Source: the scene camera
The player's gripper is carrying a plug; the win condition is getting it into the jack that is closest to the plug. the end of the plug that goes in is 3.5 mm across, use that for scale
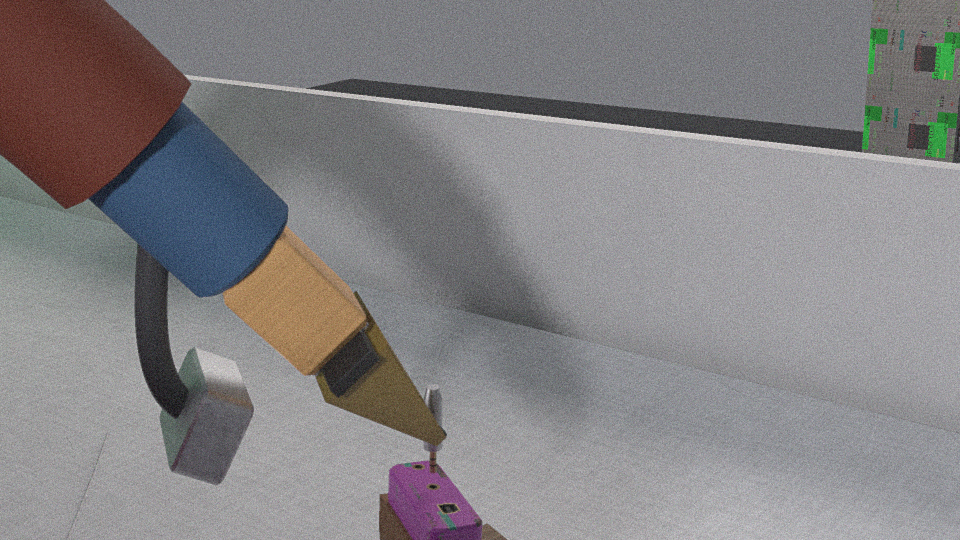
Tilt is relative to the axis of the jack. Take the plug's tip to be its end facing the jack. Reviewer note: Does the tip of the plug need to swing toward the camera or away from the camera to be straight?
The tip needs to swing 6.1° toward the camera.
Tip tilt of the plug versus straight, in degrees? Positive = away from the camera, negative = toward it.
+6.1°
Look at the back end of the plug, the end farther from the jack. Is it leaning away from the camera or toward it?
Toward it
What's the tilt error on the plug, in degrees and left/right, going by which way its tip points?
2.1° right
